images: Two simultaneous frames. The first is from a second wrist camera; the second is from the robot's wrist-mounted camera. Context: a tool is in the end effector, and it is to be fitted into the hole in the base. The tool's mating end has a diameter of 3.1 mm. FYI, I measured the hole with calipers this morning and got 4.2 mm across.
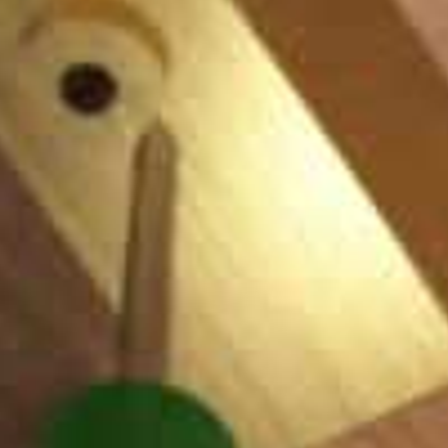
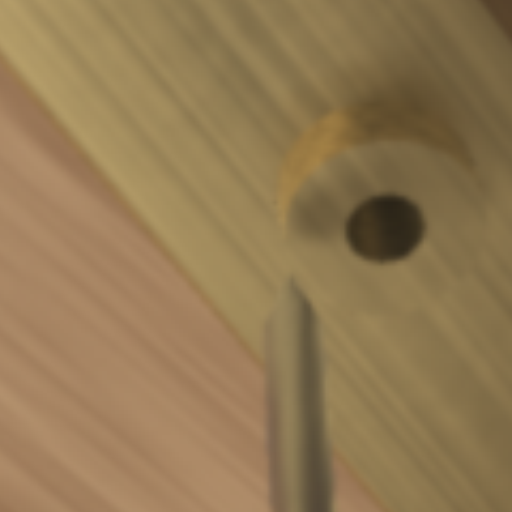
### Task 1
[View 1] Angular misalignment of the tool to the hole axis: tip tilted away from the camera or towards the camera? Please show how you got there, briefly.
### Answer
If it were straight, the tool would be seen about 30° from end-on
It's seen about 27° from end-on
Its rear end leans 30 - 27 = 3° towards the camera, so its tip points away from the camera
=> away

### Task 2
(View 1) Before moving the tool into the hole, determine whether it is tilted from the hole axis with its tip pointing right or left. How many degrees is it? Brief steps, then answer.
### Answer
Tip at (159, 117)
30 mm back along its center line: (142, 362)
If it were straight, that would be at (108, 376)
The difference has a component of 30.1 px right
At about 17.49 px/mm, that's 30.1 / 17.49 = 1.7 mm
Its rear end leans asin(1.7 / 30) = 3° that way, so its tip points left
=> left, 3 degrees

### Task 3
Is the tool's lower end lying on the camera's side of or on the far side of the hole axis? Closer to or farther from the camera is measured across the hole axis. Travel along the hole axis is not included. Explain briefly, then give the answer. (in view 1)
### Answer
View 1: tip at (159, 117), hole at (88, 88)
View 2: tip at (290, 278), hole at (385, 229)
Let g be the gap along the axis, d the offset away from view 1's camera, and s the offset to the right in view 1
s ≈ 5.2 mm
In view 1 it looks 0.7 mm out along the axis: 0.49 g + 0.87 d - 0.02 s = 0.7
In view 2 it looks 1.4 mm out along the axis: 0.54 g - 0.78 d - 0.31 s = 1.4
Solving: g = 3.8 mm, d = -1.2 mm
=> camera's side
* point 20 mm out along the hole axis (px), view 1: (49, 243)
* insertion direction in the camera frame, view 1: [0.12, -0.31, 0.94]
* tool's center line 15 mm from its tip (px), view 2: (300, 462)
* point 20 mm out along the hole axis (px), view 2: (437, 455)
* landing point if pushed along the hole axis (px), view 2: (283, 238)
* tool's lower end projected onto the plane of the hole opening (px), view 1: (164, 90)
